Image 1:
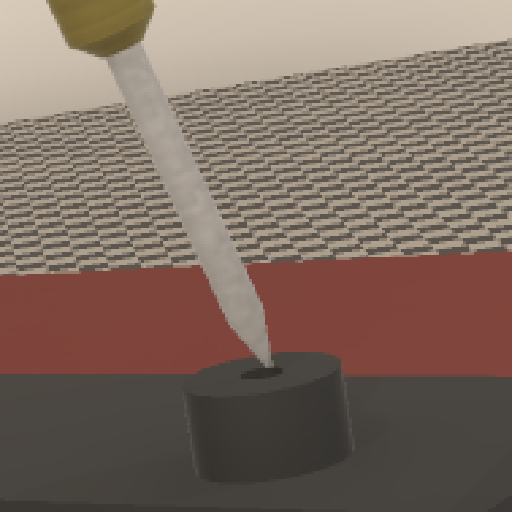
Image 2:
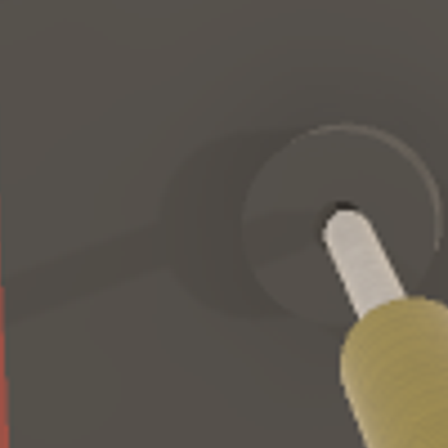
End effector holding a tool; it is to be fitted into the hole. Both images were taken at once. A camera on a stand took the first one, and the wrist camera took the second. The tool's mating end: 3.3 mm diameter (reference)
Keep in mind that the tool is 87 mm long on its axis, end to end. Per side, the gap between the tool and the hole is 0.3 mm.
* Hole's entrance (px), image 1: (261, 373)
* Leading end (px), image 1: (269, 367)
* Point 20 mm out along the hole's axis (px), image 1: (226, 149)
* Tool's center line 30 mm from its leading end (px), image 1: (126, 58)
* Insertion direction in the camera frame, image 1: [0.15, 0.97, 0.20]
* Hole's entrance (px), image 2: (339, 228)
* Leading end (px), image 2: (339, 214)
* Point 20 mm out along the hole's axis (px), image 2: (314, 257)
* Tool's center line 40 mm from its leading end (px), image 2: (426, 401)
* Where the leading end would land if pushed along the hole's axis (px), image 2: (340, 213)
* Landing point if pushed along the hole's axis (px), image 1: (270, 373)

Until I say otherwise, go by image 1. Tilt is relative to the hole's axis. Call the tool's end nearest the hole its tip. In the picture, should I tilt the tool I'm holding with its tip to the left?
Yes

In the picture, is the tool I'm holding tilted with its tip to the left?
No

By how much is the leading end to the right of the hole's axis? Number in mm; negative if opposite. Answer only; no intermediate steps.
0.8

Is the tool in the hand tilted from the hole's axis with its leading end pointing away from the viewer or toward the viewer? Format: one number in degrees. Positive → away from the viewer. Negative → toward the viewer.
3
